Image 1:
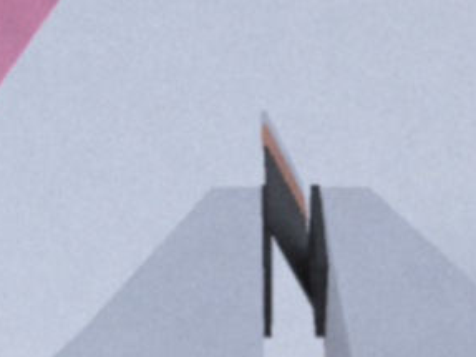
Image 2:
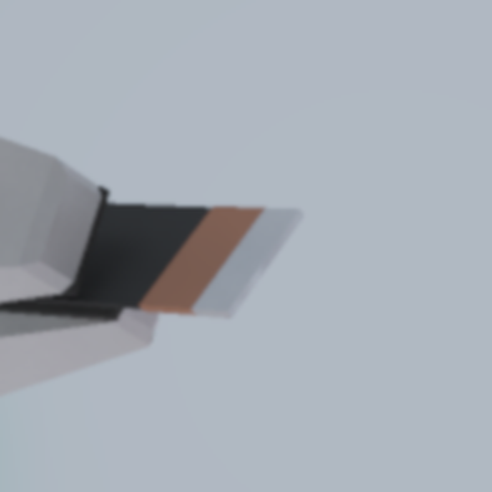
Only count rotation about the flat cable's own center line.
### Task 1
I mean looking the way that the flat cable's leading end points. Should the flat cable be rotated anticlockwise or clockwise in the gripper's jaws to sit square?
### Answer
Clockwise

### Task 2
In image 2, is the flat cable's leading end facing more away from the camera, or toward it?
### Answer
Toward

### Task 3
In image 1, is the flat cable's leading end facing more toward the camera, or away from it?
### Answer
Away

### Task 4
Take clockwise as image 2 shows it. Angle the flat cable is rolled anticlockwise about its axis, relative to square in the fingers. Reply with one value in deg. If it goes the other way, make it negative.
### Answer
-24.9
